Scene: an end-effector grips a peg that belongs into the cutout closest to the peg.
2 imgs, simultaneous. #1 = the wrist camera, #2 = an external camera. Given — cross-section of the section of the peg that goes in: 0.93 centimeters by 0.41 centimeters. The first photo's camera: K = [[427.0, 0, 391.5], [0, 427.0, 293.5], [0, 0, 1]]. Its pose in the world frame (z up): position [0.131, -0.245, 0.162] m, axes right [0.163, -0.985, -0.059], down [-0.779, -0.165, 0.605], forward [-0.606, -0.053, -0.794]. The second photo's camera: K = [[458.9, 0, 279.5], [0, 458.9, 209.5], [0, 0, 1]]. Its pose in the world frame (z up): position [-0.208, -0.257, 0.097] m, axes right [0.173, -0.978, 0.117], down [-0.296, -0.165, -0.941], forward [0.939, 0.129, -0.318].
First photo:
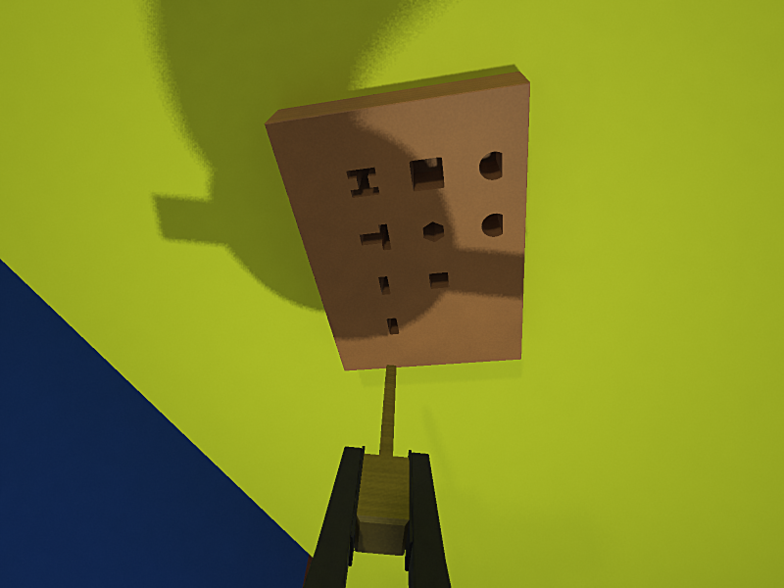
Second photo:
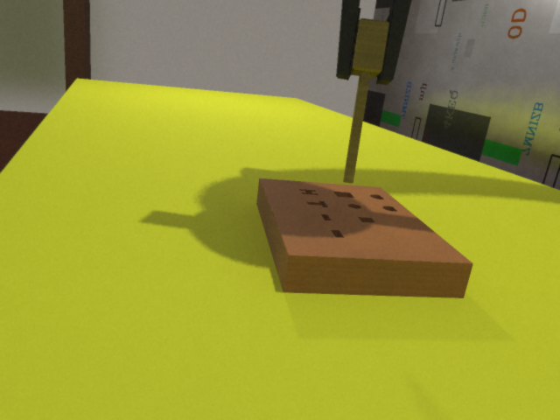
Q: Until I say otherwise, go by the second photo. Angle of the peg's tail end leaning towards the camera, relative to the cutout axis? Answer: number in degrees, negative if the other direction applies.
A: -14
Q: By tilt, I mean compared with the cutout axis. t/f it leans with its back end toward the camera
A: false
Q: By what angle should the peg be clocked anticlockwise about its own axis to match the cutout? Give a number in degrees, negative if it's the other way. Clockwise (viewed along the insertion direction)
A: 13
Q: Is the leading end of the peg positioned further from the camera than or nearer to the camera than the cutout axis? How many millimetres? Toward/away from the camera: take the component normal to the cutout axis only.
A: nearer, 2.1 mm
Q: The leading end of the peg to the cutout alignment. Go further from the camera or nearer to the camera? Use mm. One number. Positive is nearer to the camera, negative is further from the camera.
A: -2.1
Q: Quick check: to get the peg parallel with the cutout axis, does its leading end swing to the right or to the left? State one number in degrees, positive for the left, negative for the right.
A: 1
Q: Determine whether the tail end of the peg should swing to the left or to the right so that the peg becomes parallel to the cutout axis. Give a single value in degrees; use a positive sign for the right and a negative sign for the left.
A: 1
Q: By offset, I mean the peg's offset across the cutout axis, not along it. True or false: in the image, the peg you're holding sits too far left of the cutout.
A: False
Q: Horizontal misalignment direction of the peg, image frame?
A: right
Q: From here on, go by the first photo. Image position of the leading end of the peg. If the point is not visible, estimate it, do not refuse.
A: [390, 374]
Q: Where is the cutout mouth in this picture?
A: [393, 326]
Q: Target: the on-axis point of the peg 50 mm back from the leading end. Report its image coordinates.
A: [384, 469]
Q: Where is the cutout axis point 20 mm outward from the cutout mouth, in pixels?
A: [390, 358]
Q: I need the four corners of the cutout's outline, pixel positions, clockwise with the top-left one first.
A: [386, 318], [396, 317], [399, 333], [389, 334]
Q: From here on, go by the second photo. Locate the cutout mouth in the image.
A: [337, 233]
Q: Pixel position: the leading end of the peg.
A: [347, 182]
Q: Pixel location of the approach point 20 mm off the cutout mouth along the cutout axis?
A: [343, 194]
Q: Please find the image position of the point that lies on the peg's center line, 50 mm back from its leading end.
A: [364, 74]
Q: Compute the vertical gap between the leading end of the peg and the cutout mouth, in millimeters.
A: 26.5 mm
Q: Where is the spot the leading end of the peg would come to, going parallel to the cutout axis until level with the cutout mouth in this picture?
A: [338, 235]
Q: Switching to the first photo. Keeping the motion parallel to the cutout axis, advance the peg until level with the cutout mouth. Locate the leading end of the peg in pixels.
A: [394, 330]
